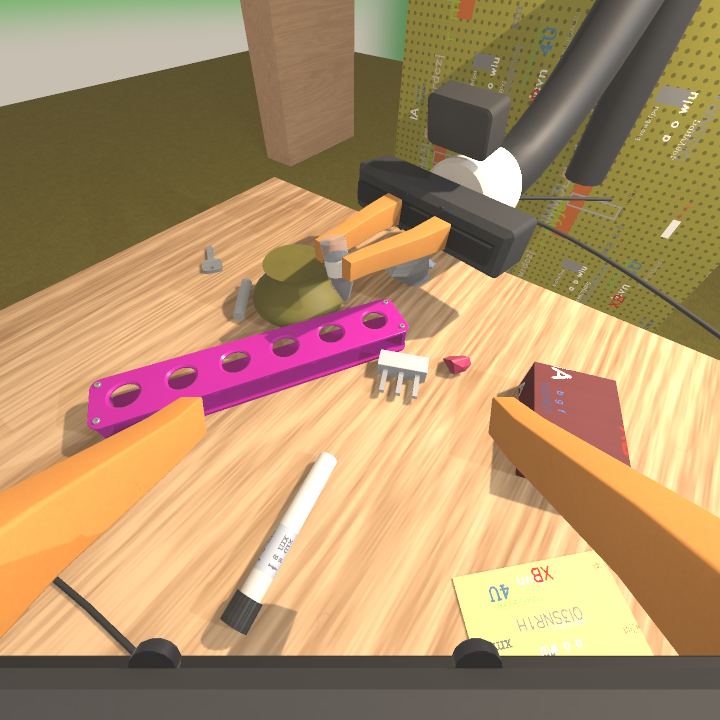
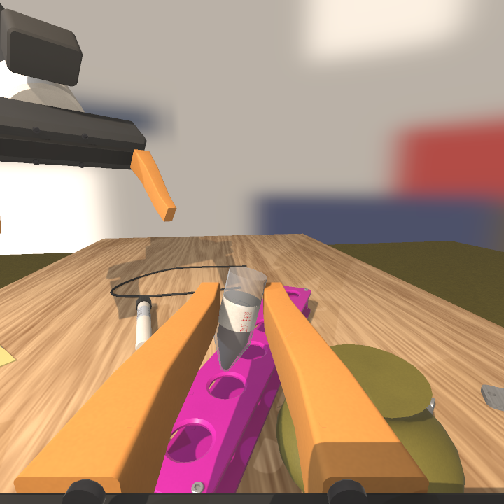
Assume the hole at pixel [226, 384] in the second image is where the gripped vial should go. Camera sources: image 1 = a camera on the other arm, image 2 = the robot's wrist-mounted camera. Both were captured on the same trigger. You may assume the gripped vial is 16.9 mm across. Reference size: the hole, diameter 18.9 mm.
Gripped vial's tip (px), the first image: (345, 300)
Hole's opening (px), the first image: (331, 332)
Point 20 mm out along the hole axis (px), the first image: (329, 313)
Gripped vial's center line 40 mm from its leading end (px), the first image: (334, 249)
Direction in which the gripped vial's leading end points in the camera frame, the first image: [0.16, 0.73, 0.67]
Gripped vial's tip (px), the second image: (224, 368)
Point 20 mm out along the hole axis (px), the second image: (226, 350)
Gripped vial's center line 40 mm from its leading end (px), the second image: (244, 287)
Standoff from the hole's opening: 21.1 mm
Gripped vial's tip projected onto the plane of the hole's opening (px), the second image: (225, 407)
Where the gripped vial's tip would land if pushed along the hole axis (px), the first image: (346, 321)

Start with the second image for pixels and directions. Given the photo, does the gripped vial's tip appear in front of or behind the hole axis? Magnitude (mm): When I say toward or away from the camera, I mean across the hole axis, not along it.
In front, 16.6 mm

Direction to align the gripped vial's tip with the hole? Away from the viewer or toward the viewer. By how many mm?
Away, 16.6 mm

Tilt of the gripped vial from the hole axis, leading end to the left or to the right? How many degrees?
Left, 14°

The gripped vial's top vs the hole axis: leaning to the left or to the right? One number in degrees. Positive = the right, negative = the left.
14
